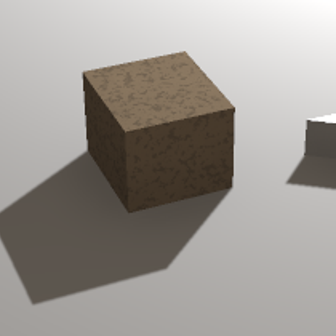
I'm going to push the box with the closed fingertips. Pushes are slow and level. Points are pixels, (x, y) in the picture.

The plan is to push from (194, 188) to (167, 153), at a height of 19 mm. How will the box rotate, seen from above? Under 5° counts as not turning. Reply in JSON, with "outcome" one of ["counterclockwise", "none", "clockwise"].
{"outcome": "none"}
